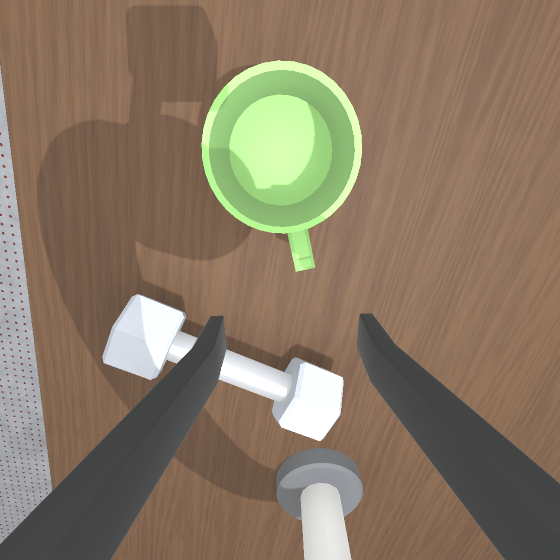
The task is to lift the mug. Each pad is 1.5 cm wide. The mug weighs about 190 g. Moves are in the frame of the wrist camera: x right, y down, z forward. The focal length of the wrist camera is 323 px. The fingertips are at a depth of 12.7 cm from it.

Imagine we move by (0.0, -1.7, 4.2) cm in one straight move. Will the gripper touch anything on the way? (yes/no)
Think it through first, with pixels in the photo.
Path of the gripper's tip: (291, 332) to (288, 286)
Height above the table: 13.6 cm to 9.1 cm
Nothing is in the way.
Answer: no

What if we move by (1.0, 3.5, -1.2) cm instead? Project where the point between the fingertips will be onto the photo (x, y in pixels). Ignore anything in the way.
(320, 437)

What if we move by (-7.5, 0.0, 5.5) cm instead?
(154, 316)

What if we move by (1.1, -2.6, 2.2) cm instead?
(312, 268)

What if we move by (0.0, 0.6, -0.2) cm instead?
(290, 348)

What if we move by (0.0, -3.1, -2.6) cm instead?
(294, 247)

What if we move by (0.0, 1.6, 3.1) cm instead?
(289, 355)

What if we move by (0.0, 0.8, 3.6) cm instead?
(289, 336)

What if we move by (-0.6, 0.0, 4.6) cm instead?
(277, 318)
